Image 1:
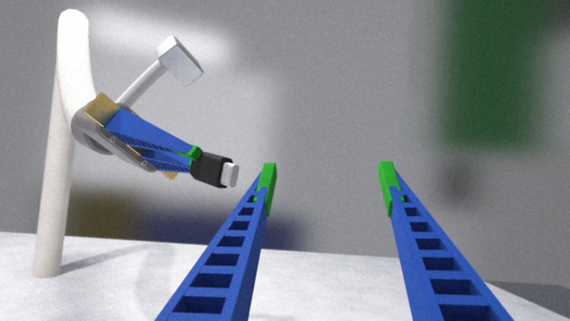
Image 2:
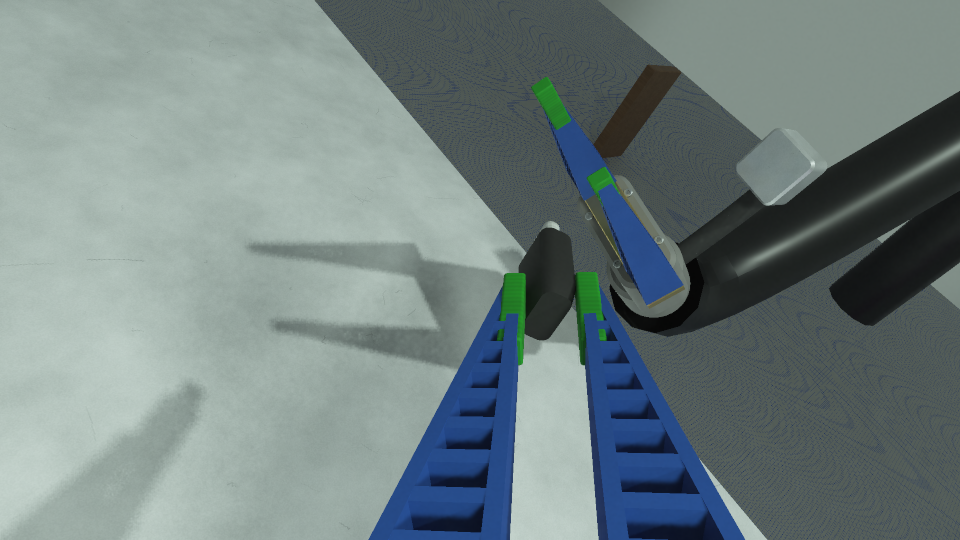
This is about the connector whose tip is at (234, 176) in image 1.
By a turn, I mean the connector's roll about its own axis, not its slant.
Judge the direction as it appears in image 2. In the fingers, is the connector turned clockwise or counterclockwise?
Clockwise
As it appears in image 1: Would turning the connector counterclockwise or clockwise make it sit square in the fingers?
Clockwise
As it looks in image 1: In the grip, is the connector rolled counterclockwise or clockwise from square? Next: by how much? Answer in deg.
Counterclockwise, 30 deg
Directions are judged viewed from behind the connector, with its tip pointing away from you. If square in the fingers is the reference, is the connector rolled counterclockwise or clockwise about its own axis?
Clockwise
